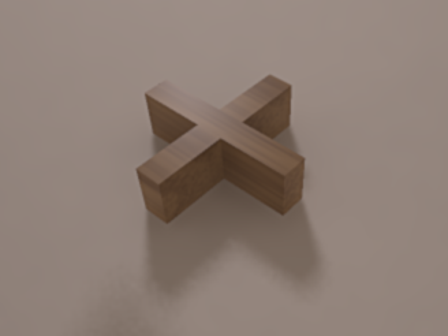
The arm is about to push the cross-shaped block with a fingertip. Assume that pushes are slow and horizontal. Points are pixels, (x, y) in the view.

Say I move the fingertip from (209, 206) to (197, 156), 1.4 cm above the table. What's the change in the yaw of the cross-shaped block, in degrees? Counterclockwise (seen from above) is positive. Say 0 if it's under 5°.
-24
